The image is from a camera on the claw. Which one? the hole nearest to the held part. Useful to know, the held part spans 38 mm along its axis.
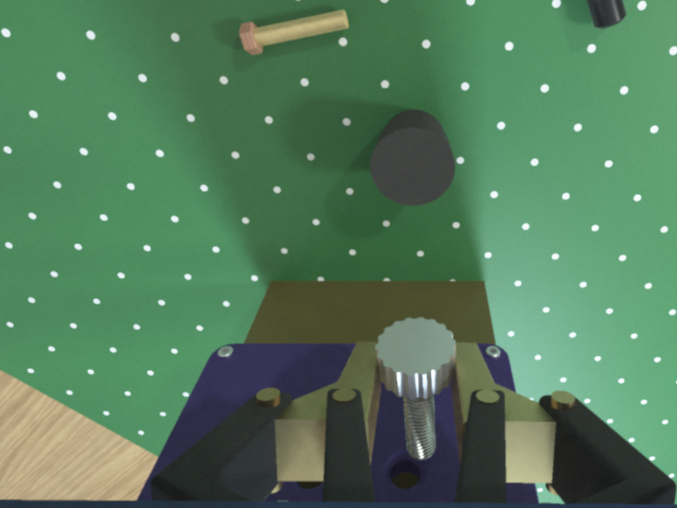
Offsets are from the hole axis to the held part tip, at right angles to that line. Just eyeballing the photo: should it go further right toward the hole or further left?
It should go further left.

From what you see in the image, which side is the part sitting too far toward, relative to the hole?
The right

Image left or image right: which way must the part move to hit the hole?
Image left

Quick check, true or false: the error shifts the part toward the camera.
False

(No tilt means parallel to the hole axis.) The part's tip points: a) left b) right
b
